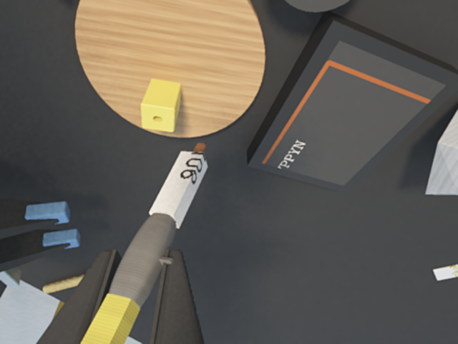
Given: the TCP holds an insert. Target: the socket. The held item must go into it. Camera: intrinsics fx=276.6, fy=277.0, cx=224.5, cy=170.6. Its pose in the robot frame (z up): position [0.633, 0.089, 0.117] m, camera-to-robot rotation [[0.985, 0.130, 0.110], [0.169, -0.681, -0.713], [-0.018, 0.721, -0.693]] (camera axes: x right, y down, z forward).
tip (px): (201, 145)
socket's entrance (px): (157, 119)
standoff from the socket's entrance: 12.3 mm
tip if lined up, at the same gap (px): (151, 139)
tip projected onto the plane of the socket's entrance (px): (203, 125)
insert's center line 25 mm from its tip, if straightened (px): (195, 198)
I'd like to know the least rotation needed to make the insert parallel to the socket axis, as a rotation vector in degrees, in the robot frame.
[-1, 13, 0]
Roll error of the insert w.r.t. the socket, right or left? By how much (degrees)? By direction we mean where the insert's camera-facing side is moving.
Hard to tell from this view: somewhere between 30° left and 2° right. A closer look or another angle would help.
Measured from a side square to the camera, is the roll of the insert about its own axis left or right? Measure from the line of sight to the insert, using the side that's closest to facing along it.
left
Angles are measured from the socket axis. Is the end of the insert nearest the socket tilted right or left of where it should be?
right
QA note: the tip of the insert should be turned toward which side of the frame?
Left
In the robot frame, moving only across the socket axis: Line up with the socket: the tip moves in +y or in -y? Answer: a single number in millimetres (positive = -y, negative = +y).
0.3
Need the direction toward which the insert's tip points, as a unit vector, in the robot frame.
[0.23, 0.02, -0.97]
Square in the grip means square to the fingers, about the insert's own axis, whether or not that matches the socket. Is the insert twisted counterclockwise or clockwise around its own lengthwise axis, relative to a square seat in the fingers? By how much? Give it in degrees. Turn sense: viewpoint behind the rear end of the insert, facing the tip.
Hard to tell from this view: somewhere between 17° clockwise and 15° counterclockwise. A closer look or another angle would help.
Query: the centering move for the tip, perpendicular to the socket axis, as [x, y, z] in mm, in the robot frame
[-18.3, -0.3, 0.0]
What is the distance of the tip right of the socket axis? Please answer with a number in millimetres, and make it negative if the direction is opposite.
18.2
